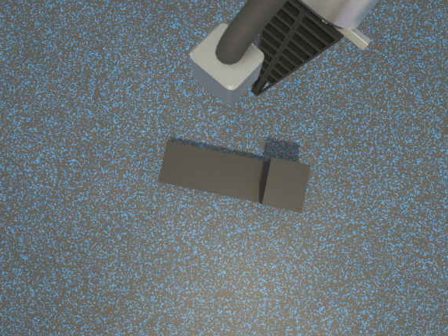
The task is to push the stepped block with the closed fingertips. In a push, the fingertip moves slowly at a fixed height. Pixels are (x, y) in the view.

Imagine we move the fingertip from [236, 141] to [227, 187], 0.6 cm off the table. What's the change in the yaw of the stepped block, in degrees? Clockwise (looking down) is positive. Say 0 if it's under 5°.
-30
